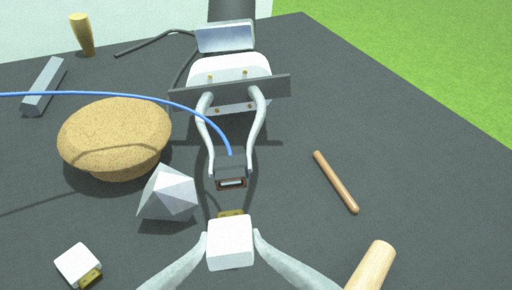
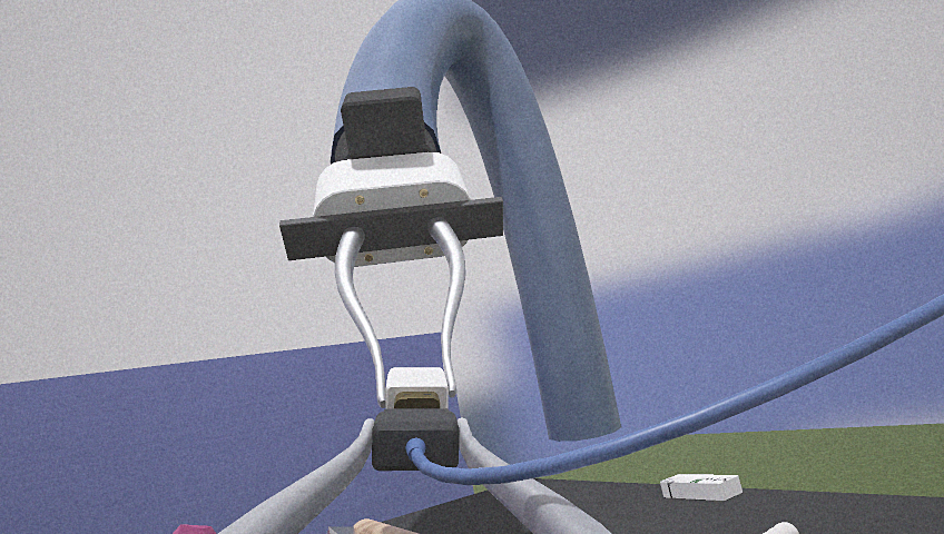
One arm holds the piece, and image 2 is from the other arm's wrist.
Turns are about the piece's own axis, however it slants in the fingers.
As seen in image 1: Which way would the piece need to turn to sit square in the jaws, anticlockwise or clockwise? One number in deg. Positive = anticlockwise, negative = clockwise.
-8

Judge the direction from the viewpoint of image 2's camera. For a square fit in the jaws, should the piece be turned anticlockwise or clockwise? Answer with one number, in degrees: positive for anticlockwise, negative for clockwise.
8

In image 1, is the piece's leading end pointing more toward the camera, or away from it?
away

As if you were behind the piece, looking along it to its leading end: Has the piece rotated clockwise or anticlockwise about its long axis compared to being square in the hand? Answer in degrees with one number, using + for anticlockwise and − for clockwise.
8
